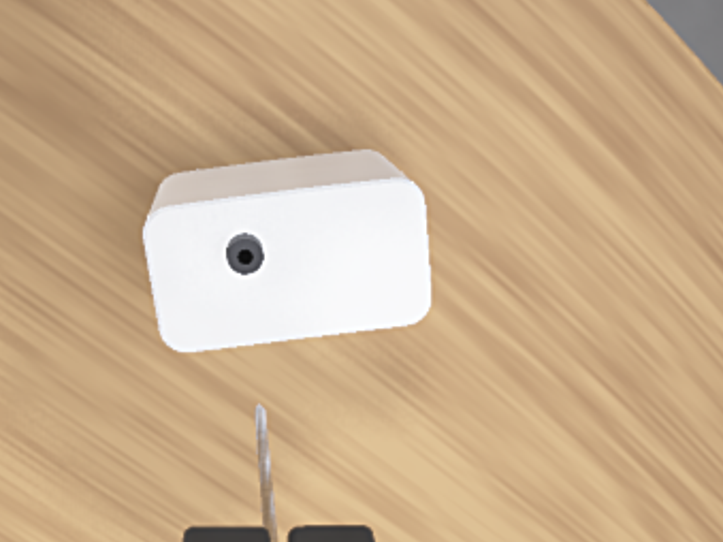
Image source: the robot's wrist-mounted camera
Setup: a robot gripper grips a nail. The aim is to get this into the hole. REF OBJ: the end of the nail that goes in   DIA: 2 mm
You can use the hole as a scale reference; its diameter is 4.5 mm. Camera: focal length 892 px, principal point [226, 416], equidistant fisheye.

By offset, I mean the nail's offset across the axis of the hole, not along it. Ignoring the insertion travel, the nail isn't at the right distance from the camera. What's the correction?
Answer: Bring it closer to the camera.
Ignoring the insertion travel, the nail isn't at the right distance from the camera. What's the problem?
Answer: It's too far from the camera.
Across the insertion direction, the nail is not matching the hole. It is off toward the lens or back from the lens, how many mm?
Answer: Back from the lens, 4.9 mm.
